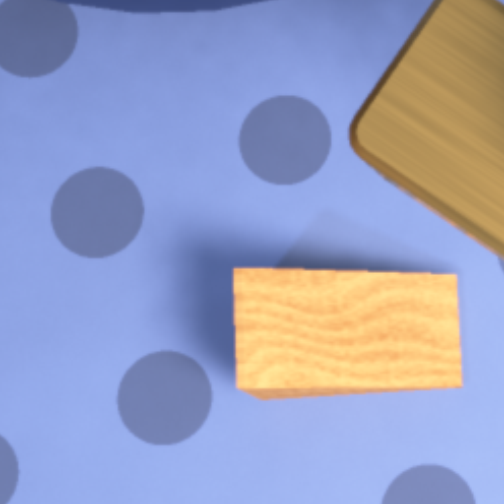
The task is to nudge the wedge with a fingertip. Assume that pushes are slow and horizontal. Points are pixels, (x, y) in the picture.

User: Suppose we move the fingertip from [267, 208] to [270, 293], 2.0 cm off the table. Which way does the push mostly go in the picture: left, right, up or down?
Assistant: down

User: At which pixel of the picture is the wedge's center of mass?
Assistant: [326, 334]

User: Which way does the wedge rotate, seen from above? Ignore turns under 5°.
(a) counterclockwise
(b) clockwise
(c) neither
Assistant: a
